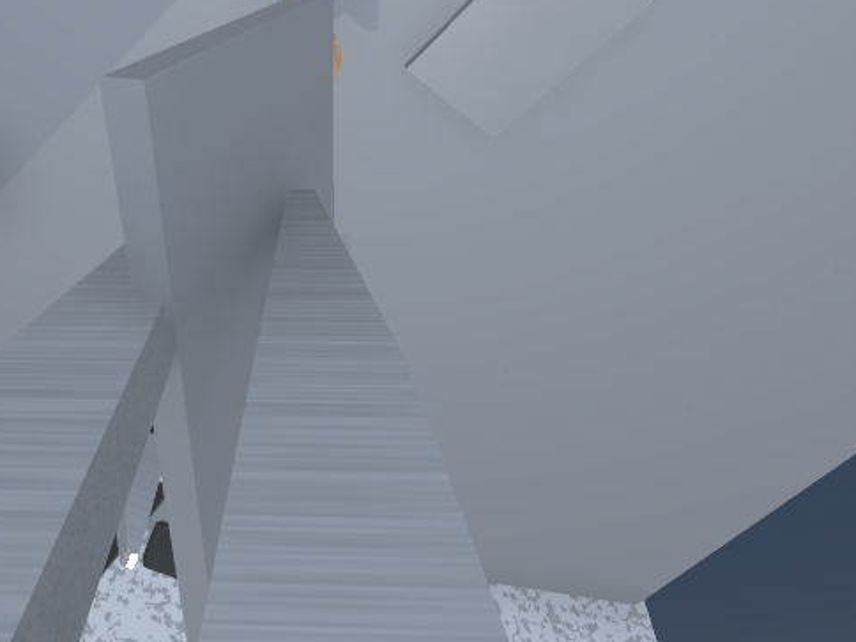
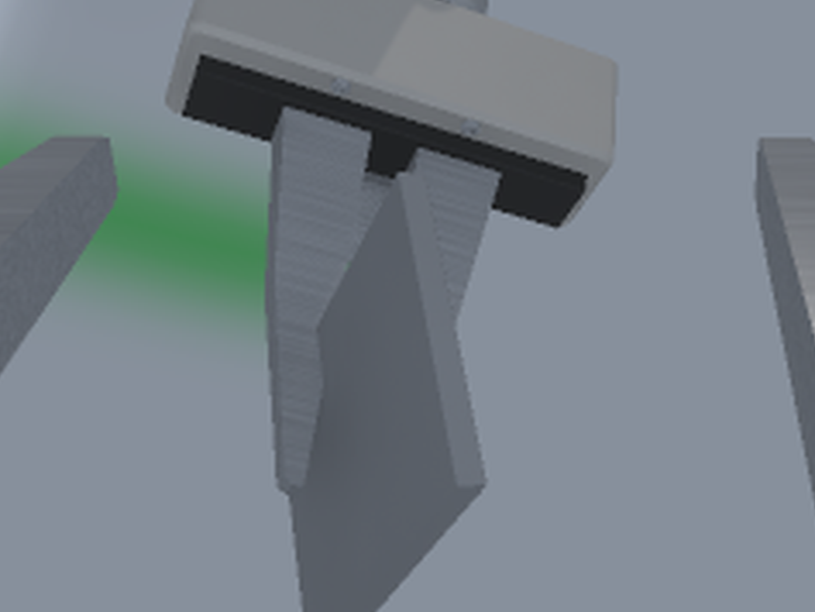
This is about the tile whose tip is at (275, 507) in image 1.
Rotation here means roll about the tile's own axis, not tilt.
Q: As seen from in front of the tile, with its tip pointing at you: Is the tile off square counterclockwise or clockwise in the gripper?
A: counterclockwise

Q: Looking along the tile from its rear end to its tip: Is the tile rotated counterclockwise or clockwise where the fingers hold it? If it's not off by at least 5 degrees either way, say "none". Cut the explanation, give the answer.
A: clockwise

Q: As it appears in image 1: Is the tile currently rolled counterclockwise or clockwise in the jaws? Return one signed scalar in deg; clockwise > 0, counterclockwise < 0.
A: 17
